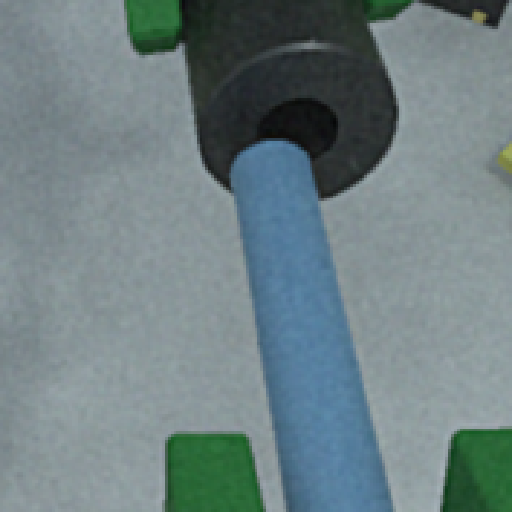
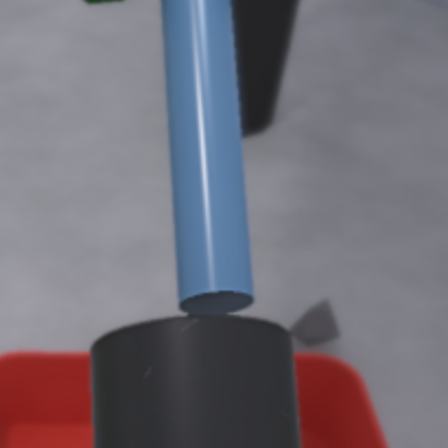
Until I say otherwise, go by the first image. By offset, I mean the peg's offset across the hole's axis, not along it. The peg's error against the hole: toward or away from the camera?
Away

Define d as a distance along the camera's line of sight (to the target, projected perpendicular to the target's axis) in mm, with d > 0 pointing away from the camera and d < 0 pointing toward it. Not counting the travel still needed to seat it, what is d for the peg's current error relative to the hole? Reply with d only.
0.6

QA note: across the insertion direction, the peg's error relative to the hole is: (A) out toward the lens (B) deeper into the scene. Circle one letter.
B

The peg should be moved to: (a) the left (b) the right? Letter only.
b

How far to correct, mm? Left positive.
-3.1 mm

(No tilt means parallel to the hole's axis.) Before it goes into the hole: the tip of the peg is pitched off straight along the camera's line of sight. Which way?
Toward the lens
